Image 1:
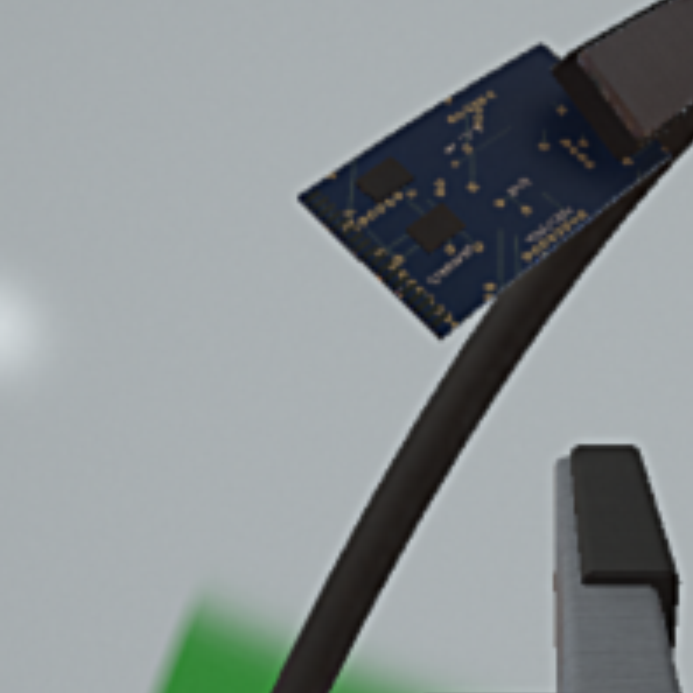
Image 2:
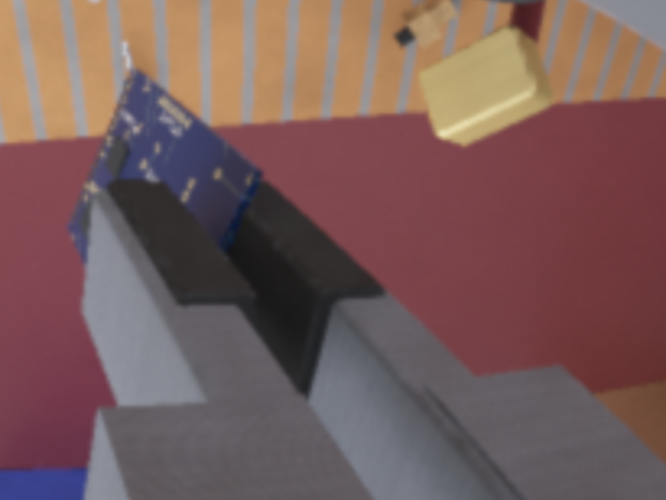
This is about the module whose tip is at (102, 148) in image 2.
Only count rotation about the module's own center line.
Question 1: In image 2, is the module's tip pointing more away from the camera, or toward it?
Away
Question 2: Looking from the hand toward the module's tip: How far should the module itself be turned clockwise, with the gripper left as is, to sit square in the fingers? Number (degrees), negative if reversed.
-18
